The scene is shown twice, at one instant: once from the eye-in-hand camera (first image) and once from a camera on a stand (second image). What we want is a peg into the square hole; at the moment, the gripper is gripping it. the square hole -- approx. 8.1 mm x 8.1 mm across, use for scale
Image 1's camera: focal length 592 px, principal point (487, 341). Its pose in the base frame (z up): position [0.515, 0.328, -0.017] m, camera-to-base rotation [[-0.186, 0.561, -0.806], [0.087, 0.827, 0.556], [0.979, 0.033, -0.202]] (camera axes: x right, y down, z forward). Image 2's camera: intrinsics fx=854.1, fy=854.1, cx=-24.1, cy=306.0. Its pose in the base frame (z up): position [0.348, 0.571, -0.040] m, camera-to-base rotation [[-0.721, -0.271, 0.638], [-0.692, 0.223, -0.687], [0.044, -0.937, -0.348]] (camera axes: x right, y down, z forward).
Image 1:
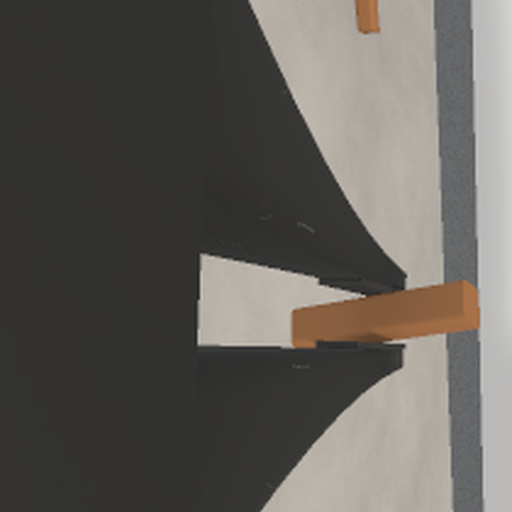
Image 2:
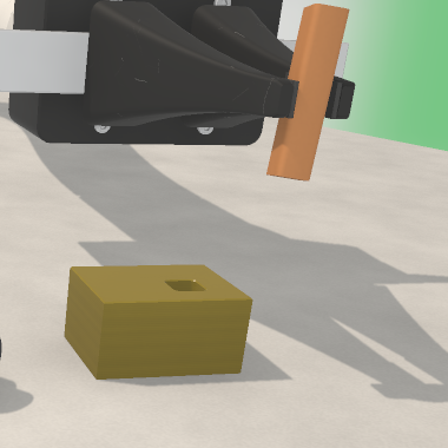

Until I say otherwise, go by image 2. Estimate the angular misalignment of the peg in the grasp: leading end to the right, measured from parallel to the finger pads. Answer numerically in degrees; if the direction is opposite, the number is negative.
-9
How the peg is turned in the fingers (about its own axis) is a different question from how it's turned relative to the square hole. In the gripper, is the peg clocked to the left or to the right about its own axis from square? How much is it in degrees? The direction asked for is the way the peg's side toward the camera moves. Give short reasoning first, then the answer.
Across its leading end, its midline runs from (270, 174) to (304, 180)
Square in the fingers, that would run from (271, 175) to (302, 180)
So it's rolled about 10° to the left
Final answer: 10° left
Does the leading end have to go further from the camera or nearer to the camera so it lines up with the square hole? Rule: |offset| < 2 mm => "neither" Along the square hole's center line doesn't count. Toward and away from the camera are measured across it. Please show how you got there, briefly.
Image 2: leading end at (287, 177), square hole at (185, 285)
Image 1: leading end at (304, 330), square hole at (129, 402)
Let g be the gap along the axis, d the offset away from image 2's camera, and s the offset to the right in image 2
s ≈ 18.6 mm
In image 2 it looks 26.1 mm out along the axis: 0.95 g + 0.3 d - 0.01 s = 26.1
In image 1 it looks 27.7 mm out along the axis: 0.74 g - 0.63 d + 0.25 s = 27.7
Solving: g = 28.6 mm, d = -3.0 mm
Final answer: further
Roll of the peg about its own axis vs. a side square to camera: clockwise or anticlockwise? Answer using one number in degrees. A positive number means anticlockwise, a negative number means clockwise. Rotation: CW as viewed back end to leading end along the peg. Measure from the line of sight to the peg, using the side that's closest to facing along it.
21
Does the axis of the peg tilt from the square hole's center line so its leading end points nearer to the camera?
yes
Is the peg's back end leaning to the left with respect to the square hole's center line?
no
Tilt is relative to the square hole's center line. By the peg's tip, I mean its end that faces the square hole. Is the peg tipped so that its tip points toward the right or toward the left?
Its tip points toward the left.
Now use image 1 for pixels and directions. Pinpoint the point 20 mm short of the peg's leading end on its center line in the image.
(392, 316)
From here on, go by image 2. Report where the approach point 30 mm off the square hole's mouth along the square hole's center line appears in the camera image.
(202, 161)
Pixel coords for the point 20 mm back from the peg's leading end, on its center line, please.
(308, 85)
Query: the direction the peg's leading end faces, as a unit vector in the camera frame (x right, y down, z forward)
[-0.16, 0.97, 0.18]
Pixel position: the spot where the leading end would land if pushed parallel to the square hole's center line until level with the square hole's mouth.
(266, 300)
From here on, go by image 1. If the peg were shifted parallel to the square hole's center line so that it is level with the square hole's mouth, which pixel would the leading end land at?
(177, 326)
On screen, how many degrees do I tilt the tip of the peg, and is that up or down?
8°, up
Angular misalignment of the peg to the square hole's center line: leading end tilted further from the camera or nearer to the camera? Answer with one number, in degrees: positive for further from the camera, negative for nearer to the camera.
9
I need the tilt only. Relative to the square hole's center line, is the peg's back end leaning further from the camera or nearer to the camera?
nearer
